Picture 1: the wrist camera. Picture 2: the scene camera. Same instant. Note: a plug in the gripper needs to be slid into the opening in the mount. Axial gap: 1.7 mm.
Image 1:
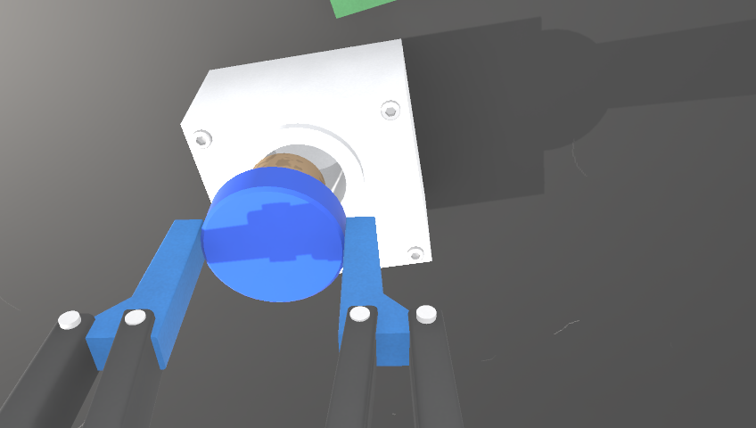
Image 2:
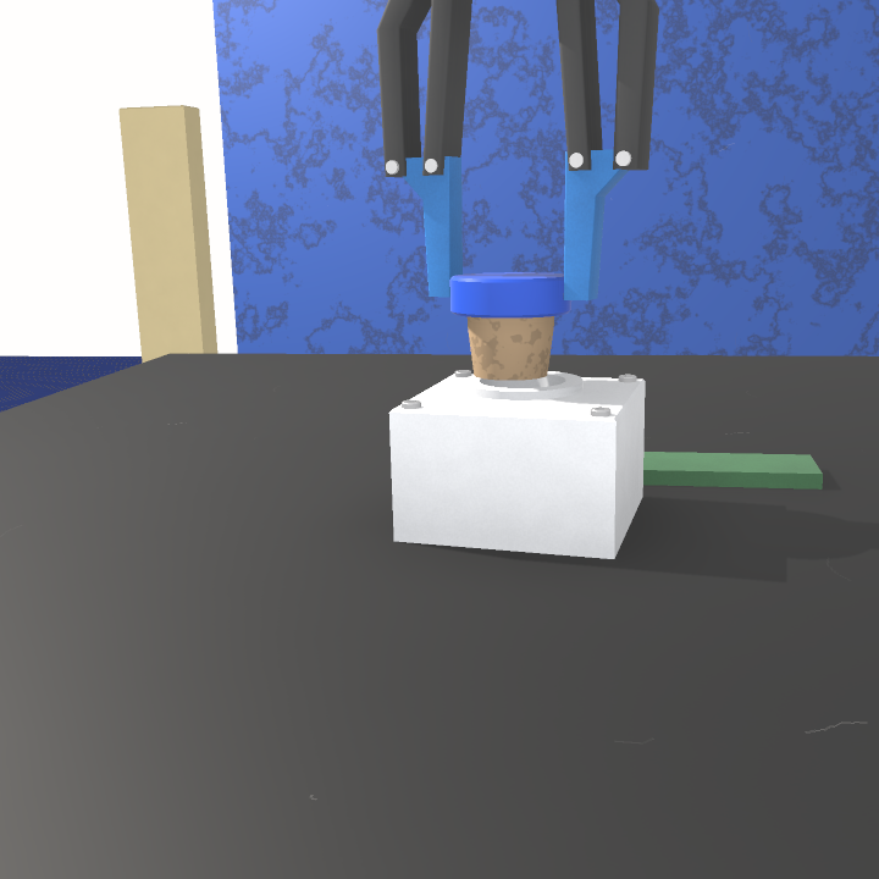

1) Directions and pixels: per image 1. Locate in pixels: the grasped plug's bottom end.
(287, 187)
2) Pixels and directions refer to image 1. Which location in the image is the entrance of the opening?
(301, 183)
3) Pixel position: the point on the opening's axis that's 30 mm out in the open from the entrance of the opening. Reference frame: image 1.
(291, 240)
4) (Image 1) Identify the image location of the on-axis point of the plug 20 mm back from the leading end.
(279, 222)
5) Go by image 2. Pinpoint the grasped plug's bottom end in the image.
(510, 374)
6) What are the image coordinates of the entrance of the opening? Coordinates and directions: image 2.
(522, 380)
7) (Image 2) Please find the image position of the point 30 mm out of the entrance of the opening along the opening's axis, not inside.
(522, 292)
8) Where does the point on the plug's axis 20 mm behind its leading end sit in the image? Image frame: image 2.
(510, 316)
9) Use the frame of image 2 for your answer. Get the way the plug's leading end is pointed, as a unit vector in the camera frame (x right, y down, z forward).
[0.01, 0.98, 0.21]
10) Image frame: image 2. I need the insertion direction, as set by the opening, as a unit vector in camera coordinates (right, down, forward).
[0.03, 0.97, 0.23]
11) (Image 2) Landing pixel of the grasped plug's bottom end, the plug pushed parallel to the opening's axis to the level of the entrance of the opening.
(510, 379)
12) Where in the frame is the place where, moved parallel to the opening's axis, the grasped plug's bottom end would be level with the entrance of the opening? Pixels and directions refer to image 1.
(287, 184)
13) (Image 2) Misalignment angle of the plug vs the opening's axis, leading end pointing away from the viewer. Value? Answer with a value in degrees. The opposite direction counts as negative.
-1
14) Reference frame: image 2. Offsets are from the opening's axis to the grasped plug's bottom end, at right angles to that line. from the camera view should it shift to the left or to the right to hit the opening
to the right
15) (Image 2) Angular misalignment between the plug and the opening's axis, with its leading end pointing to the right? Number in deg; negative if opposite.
-1
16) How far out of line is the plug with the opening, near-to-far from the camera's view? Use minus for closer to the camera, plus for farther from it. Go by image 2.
+2 mm
